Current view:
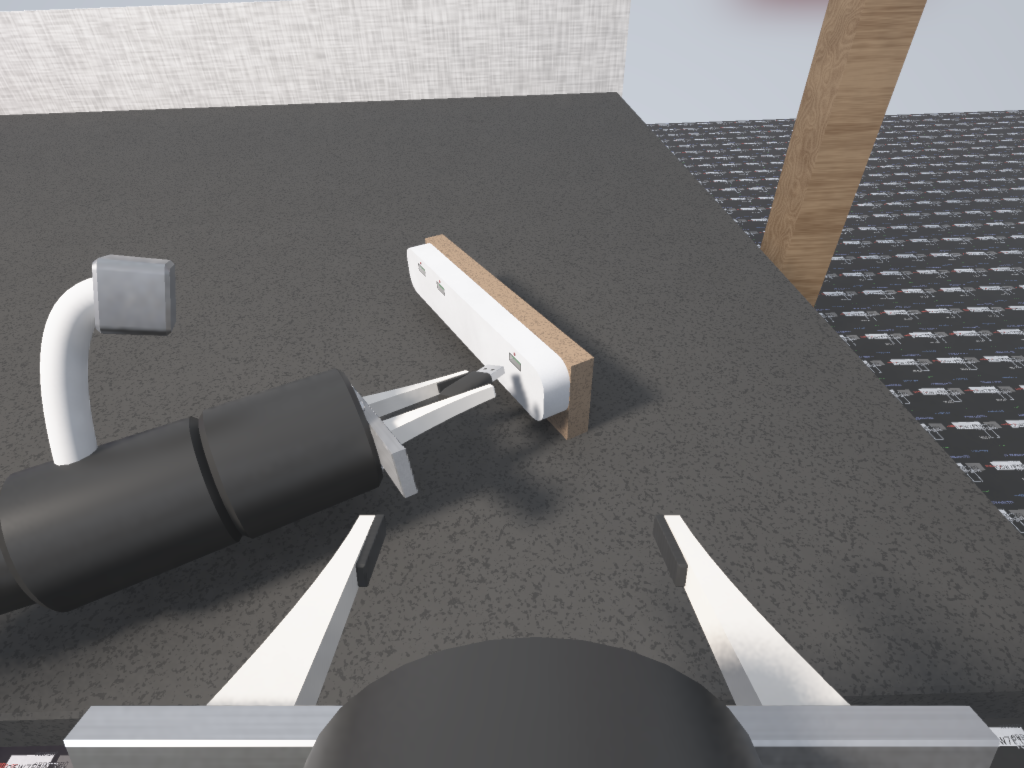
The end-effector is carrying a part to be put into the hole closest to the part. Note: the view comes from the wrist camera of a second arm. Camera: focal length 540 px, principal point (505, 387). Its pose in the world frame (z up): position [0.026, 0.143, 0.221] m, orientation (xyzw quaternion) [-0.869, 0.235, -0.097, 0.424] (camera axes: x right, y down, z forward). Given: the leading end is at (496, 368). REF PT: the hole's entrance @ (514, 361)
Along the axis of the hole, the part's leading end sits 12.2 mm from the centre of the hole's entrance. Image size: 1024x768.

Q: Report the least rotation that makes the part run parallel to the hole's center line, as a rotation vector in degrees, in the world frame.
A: [0, -6, -23]

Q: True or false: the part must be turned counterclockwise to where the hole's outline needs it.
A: False

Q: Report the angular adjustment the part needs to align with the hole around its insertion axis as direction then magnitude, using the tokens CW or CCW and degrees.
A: CW 18

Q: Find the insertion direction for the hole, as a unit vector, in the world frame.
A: [1.00, 0.00, 0.00]

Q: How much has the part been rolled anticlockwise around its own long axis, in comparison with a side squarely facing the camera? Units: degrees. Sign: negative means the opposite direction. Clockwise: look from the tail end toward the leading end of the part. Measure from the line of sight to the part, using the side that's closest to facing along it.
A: -28

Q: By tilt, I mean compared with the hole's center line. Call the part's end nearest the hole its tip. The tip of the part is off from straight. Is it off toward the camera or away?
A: away

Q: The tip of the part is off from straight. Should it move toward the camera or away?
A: toward

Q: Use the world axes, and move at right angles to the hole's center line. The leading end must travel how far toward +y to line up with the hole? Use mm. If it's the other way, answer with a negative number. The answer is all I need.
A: 0.6

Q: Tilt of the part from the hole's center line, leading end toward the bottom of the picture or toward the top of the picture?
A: Up

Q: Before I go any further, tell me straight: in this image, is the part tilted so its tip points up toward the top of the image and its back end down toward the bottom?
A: Yes

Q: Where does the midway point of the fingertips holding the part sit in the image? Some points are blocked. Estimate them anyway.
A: (481, 382)

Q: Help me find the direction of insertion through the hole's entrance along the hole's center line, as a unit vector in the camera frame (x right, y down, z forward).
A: [0.87, -0.33, 0.37]

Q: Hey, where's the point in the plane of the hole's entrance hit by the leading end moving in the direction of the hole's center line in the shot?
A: (515, 361)
